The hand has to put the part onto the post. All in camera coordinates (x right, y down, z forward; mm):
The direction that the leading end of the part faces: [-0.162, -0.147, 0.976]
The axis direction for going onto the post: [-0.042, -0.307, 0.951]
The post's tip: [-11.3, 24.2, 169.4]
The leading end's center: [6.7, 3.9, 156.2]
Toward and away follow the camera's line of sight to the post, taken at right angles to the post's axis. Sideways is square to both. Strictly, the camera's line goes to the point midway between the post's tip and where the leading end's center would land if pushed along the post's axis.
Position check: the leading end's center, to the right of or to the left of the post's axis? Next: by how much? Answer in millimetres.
19.2 mm right
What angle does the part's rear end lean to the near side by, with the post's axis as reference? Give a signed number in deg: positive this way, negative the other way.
9
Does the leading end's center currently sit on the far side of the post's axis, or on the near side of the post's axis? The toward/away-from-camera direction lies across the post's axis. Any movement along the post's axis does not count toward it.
near side
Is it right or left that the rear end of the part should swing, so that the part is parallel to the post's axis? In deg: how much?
8° left
